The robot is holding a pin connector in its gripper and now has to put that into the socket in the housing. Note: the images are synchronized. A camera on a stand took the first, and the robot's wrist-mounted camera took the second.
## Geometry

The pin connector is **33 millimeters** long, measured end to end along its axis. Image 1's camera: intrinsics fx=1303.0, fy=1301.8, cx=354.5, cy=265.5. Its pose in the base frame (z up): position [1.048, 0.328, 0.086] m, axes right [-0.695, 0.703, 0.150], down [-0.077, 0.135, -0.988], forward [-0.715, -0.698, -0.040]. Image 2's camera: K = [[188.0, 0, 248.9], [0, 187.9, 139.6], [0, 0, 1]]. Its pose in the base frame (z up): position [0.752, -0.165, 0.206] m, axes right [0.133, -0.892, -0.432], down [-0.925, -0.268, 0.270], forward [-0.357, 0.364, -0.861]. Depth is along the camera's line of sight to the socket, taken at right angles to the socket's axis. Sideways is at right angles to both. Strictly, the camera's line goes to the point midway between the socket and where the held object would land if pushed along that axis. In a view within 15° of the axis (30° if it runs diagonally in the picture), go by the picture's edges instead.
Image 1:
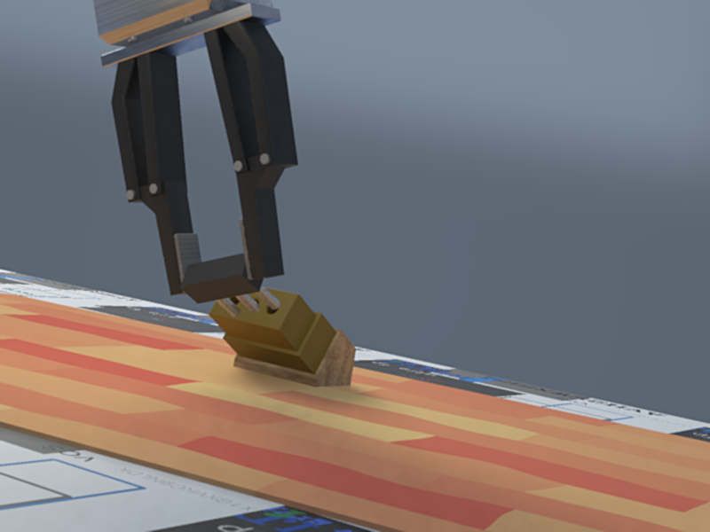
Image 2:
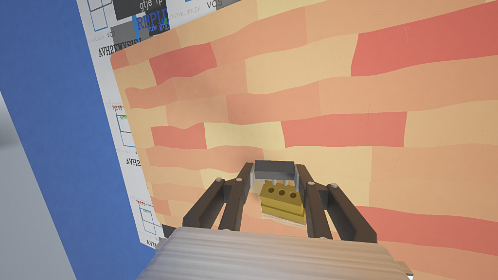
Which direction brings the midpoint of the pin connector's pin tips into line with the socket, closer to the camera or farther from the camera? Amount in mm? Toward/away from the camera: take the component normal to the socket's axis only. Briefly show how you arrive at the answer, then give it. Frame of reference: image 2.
Image 2: leading end at (274, 183), socket at (281, 192)
Image 1: leading end at (255, 309), socket at (252, 303)
Let g be the gap along the axis, d the offset away from image 2's camera, and s the offset to the right in image 2
s ≈ -5.3 mm
In image 2 it looks 10.8 mm out along the axis: 0.47 g + 0.88 d + 0.02 s = 10.8
In image 1 it looks -2.8 mm out along the axis: 0.71 g - 0.59 d + 0.38 s = -2.8
Solving: g = 6.4 mm, d = 9.0 mm
So: 9.0 mm closer

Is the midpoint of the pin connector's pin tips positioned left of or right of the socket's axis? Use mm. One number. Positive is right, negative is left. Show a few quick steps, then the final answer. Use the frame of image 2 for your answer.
Leading end at (274, 183), socket at (281, 192)
Gap along the axis ≈ 6.3 mm
Pushed straight in, it lands at (274, 186)
Its miss has a component of 5.0 px left
Scale that way ≈ 0.94 px/mm
Offset = 5.0 / 0.94 = 5.3 mm
So: -5.3

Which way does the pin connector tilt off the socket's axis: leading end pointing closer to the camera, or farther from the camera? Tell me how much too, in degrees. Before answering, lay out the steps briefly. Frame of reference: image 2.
Leading end at (274, 183)
30 mm back along its center line: (274, 167)
If it were straight, that would be at (269, 166)
The difference has a component of 1.7 px closer to the camera
At about 0.87 px/mm, that's 1.7 / 0.87 = 2.0 mm
Its tail end leans asin(2.0 / 30) = 4° that way, so its leading end points farther from the camera
So: 4° farther

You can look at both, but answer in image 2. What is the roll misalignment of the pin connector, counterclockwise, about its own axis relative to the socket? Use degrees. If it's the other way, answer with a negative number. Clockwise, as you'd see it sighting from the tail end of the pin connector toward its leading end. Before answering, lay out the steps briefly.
Across its leading end, its midline runs from (260, 182) to (287, 183)
Matched to the socket, that would run from (261, 179) to (287, 186)
So it's rolled about 15° counterclockwise
So: 15
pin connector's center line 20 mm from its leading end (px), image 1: (230, 285)
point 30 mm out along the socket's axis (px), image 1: (222, 268)
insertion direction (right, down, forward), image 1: [0.41, 0.56, 0.72]
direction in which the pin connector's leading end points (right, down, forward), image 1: [0.54, 0.57, 0.62]
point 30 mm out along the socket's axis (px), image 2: (278, 177)
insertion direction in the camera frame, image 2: [0.24, 0.67, 0.70]
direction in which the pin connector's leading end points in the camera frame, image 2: [0.09, 0.65, 0.75]
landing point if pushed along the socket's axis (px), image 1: (262, 316)

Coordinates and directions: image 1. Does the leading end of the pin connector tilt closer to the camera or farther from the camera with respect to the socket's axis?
closer

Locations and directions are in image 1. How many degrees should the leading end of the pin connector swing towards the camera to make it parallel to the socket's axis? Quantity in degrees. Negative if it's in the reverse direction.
-8
